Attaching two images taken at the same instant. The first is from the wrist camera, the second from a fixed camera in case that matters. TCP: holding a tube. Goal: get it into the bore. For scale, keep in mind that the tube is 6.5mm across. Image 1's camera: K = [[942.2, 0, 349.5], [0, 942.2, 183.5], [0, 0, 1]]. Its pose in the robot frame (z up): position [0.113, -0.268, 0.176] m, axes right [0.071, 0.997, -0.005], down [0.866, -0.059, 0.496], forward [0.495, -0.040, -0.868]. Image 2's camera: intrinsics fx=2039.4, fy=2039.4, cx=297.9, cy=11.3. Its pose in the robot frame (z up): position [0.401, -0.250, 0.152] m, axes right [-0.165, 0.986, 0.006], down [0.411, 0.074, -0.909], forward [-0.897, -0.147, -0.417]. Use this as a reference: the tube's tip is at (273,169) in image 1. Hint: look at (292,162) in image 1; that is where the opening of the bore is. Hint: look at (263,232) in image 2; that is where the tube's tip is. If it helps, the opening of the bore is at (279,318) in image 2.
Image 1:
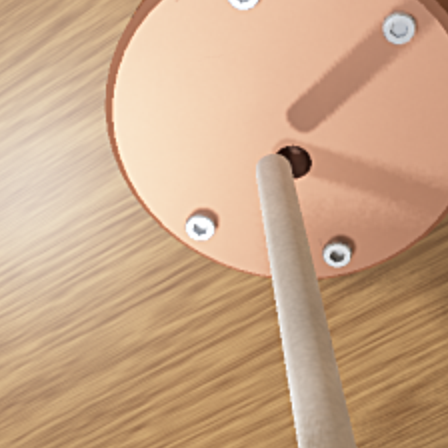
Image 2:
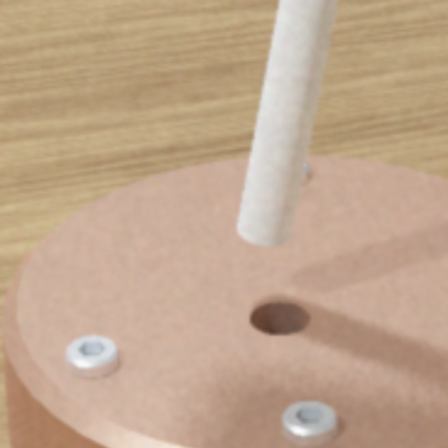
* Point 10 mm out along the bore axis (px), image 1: (289,188)
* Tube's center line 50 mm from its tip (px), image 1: (304,331)
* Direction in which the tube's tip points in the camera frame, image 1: [-0.16, -0.45, 0.88]
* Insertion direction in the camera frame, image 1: [0.01, -0.50, 0.87]
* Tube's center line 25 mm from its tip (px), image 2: (300,44)
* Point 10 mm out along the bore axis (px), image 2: (280,246)
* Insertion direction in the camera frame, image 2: [-0.01, 0.91, 0.42]
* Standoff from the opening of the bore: 9 mm
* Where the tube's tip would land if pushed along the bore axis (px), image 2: (263,299)
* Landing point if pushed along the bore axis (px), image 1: (277,145)

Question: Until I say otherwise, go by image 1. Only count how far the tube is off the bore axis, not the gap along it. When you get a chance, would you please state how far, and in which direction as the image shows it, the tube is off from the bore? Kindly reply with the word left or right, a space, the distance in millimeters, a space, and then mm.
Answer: left 3 mm

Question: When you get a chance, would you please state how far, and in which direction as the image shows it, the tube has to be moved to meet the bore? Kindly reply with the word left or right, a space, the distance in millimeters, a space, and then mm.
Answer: right 3 mm

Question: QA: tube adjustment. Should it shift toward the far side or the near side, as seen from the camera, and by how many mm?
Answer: Far side, 3 mm

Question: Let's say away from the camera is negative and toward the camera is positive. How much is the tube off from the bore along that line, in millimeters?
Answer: +3 mm

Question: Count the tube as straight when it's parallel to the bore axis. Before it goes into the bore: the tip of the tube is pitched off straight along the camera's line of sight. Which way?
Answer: Away from the lens

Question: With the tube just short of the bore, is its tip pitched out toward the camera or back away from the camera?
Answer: Back away from the camera

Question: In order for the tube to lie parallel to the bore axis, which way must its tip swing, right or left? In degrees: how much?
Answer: Right, 9°

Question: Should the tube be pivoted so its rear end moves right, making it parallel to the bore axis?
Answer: No
